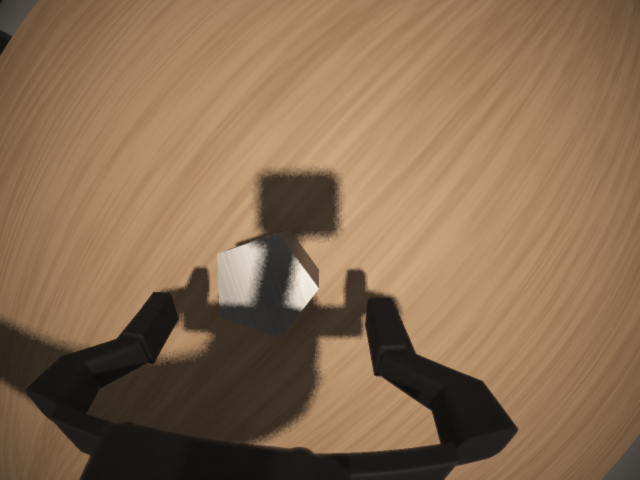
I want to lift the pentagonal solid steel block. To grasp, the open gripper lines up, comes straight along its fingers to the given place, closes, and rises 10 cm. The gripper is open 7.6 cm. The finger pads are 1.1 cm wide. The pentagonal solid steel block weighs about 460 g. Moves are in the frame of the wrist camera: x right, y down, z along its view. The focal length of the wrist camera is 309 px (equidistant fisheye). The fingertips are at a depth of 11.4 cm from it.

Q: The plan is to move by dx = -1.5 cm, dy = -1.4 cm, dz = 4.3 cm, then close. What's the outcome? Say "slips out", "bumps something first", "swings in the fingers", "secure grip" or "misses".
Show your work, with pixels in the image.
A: Open fingertips: (184, 263) and (324, 265)
Their height above the table: 1.3 cm
Way in: clear.
The fingers overlap it by 3.6 cm from their tips.
Width at the pads: 4.2 cm
Once gripped, the pads press on it head-on.
Weight: about 460 g
Center of mass: (270, 277)
The pads can hold that.
Answer: secure grip

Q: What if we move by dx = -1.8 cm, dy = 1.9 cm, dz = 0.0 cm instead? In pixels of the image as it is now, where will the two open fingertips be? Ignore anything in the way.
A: (144, 346) and (319, 360)

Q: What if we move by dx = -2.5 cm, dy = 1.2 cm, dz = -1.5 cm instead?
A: (111, 338) and (298, 357)

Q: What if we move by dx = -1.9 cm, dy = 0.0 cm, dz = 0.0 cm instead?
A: (137, 303) and (315, 312)

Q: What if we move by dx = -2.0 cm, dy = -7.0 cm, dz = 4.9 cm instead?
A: (184, 164) and (315, 160)

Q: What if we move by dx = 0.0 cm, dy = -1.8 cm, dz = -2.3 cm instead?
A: (143, 267) and (378, 271)

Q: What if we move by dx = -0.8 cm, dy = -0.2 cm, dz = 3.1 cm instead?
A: (188, 288) and (339, 292)

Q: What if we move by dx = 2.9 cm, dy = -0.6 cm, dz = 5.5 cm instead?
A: (267, 277) and (403, 277)

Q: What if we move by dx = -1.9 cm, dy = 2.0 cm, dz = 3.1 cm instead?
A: (171, 329) and (316, 337)
